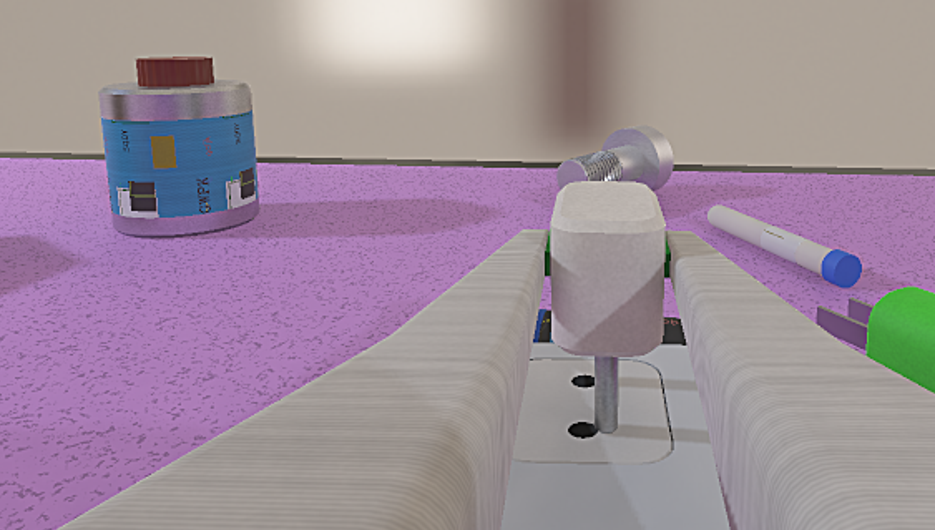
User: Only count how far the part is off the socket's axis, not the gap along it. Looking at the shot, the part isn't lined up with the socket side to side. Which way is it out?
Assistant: Right
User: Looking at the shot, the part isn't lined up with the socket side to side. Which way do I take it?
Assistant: Left
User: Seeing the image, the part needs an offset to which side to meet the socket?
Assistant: The left
